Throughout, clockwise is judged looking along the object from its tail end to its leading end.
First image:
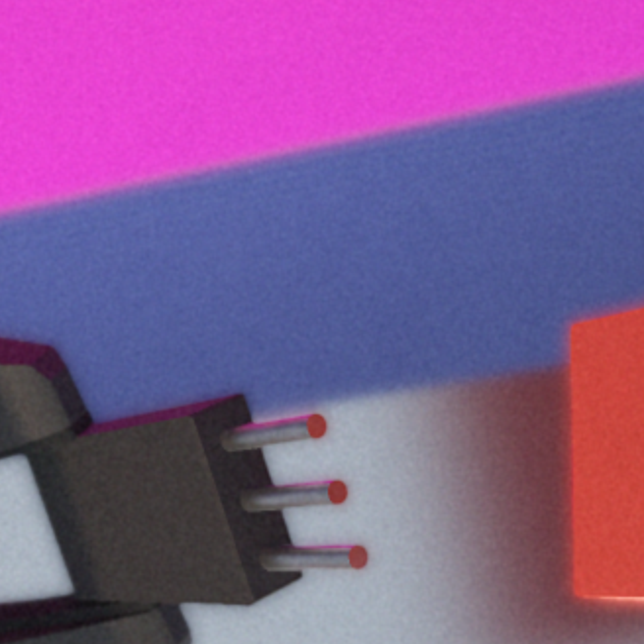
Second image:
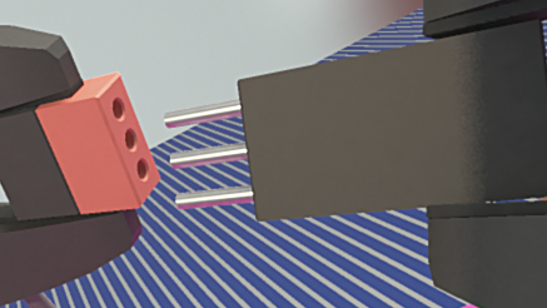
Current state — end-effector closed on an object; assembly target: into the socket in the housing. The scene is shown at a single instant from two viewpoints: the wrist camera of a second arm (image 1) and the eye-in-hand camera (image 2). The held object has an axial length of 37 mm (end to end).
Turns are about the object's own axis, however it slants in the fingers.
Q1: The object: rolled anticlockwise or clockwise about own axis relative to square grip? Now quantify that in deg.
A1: Anticlockwise, 10°
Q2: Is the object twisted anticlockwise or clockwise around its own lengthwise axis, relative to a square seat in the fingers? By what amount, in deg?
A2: Anticlockwise, 10°
